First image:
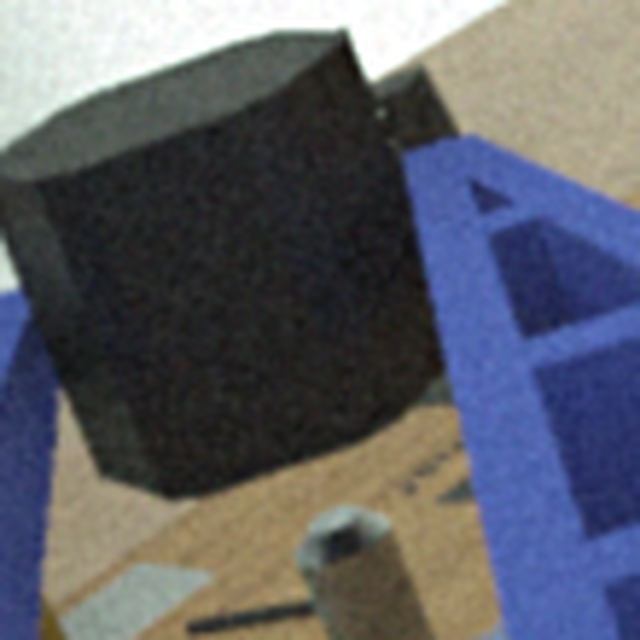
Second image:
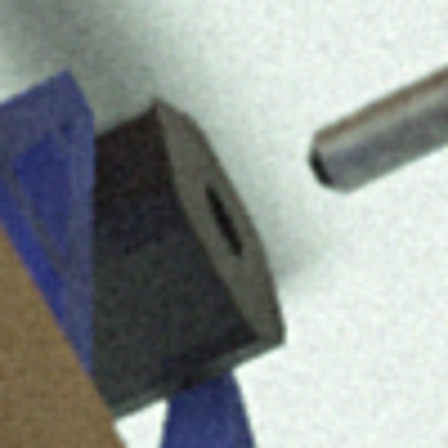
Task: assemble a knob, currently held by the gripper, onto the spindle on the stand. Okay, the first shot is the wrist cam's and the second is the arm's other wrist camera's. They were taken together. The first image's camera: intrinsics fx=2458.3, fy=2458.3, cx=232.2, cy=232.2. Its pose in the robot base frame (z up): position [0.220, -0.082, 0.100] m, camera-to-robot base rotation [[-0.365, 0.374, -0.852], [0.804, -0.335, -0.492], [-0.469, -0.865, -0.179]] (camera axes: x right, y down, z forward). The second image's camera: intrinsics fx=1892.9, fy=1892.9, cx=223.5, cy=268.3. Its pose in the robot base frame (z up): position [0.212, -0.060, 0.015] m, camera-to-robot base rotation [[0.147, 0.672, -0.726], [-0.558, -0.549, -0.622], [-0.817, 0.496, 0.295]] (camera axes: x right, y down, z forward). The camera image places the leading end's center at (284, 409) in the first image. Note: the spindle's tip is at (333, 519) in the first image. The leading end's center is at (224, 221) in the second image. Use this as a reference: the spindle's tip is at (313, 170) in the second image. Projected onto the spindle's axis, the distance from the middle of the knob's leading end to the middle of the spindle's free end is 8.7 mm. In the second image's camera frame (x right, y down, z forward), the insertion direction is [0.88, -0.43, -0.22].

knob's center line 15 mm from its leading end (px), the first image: (198, 193)
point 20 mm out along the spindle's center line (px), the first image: (218, 240)
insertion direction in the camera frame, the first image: [0.37, 0.90, 0.24]
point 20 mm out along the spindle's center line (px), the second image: (112, 269)
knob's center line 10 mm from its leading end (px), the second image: (123, 269)
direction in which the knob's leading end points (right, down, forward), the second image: [0.88, -0.41, -0.21]
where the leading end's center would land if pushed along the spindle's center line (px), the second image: (313, 177)
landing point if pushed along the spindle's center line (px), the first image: (333, 529)
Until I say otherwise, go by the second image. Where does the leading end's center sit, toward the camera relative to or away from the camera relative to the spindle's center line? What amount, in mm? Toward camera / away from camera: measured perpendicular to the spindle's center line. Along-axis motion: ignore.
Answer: 1.6 mm toward
